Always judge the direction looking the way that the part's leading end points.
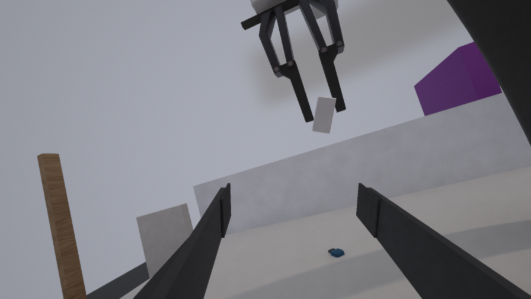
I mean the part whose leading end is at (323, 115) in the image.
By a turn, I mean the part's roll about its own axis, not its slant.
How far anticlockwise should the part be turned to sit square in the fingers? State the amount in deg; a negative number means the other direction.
-27
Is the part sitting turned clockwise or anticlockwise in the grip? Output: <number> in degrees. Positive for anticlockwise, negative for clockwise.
27
